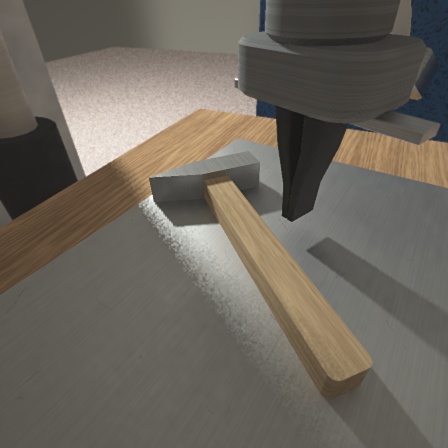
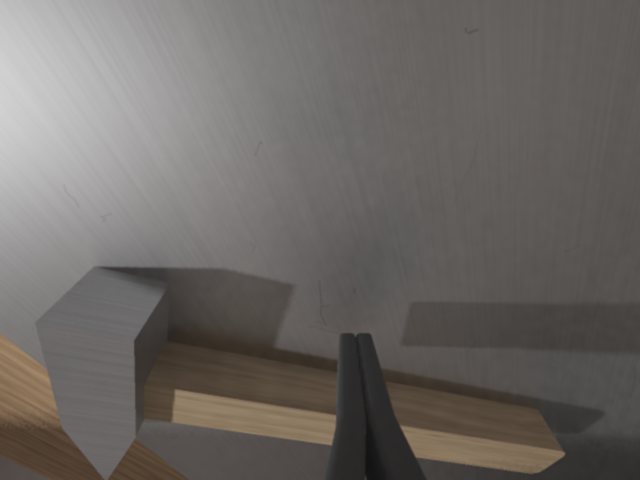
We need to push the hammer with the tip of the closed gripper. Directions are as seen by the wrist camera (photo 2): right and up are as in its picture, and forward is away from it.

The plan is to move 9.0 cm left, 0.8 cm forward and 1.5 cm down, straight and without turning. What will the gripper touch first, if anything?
The hammer
